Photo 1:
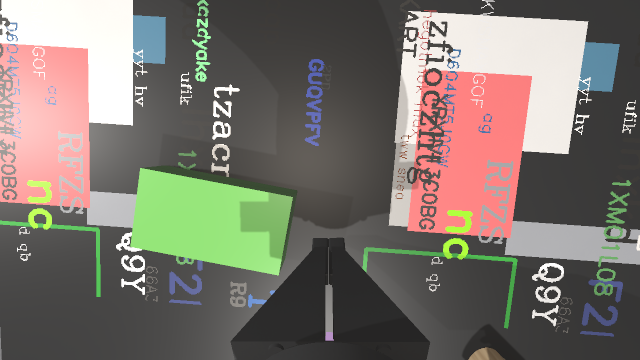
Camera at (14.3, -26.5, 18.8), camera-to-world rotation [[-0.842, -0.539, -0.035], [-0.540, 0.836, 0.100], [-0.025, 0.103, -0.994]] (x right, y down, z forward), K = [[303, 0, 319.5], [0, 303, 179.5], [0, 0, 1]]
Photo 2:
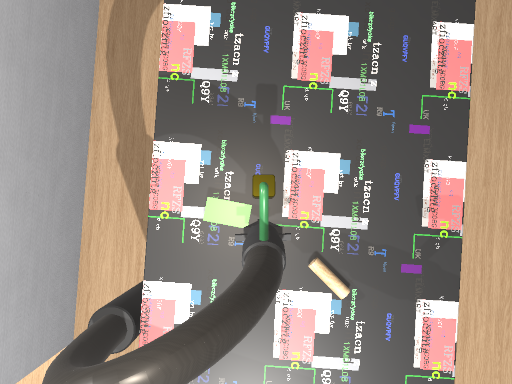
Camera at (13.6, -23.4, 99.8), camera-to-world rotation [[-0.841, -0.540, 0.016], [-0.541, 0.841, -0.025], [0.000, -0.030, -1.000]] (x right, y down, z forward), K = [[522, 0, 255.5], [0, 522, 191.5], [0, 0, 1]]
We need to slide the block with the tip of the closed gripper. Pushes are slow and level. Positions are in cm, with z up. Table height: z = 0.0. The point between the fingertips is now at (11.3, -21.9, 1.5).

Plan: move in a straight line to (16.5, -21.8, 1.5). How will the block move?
It slides, and turns counterclockwise by about 15° (seen from above).

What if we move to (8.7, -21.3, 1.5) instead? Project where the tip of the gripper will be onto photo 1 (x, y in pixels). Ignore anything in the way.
(359, 273)

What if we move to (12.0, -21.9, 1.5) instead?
(318, 236)
